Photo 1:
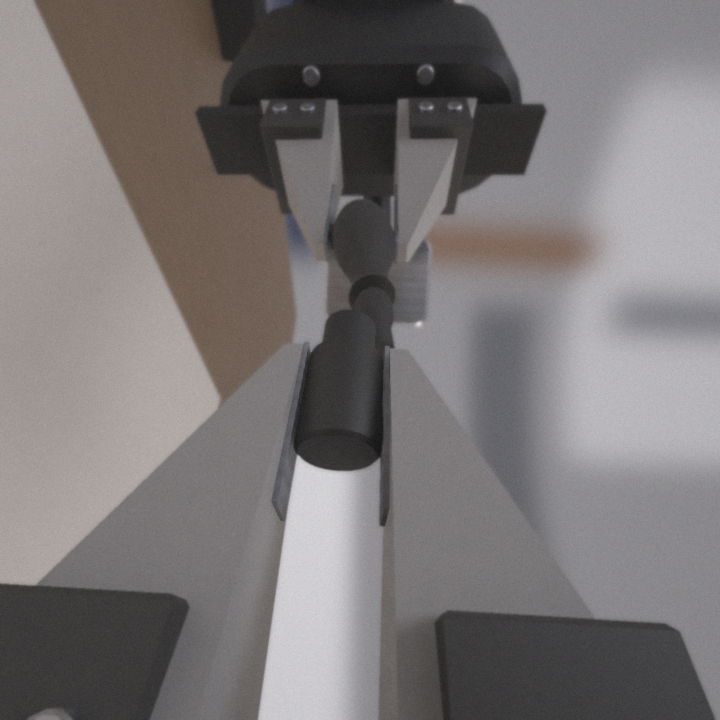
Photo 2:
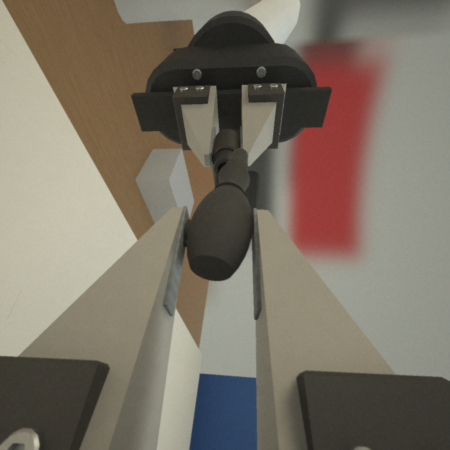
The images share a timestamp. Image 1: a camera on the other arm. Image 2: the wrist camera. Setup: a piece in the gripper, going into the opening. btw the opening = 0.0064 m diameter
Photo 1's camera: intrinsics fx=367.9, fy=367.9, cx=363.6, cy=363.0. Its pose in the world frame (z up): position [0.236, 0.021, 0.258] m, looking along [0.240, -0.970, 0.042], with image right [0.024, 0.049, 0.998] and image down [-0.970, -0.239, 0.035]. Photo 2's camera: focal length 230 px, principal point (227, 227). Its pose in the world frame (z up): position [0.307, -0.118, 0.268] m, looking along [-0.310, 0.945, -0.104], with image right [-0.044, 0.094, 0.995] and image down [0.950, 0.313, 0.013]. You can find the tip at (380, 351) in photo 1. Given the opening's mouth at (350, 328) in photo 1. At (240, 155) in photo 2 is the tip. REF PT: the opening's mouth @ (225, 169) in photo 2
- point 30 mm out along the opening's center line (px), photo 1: (359, 235)
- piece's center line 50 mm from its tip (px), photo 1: (359, 216)
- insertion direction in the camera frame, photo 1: [-0.05, 0.77, -0.64]
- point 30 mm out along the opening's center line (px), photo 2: (221, 223)
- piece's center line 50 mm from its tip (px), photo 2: (211, 267)
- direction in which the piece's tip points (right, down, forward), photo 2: [0.16, -0.71, 0.69]
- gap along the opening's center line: 0.5 mm
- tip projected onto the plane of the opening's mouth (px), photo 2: (240, 154)
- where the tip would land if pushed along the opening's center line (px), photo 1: (380, 353)
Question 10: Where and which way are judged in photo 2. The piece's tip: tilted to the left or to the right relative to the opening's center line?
right
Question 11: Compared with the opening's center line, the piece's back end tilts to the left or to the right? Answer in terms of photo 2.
left
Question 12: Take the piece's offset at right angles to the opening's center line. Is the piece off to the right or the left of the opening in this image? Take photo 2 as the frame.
The right
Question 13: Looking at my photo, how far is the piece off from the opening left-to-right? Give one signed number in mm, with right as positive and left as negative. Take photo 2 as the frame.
+5.3 mm
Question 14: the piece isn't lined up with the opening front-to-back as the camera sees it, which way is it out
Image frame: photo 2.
forward, toward the camera
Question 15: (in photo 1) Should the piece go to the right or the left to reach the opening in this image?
The left
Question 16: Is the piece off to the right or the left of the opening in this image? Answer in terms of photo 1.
The right
